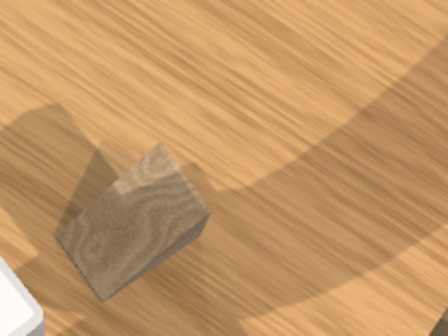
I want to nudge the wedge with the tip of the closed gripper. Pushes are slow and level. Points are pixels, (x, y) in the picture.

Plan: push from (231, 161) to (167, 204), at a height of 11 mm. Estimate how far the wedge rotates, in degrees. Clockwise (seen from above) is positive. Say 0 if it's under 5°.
0

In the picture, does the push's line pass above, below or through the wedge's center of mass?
Through it
